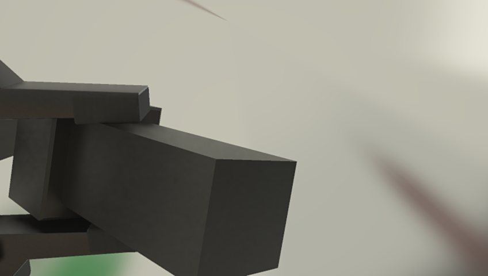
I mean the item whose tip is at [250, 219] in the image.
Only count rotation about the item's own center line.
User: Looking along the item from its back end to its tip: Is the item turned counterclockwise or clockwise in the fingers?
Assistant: Counterclockwise

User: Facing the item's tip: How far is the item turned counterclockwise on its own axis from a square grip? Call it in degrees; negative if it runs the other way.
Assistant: -14.3

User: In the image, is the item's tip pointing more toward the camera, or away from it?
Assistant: Toward

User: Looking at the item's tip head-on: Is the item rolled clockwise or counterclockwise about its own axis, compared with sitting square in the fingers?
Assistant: Clockwise

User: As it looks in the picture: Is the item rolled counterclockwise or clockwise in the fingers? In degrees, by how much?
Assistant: Clockwise, 14.3°
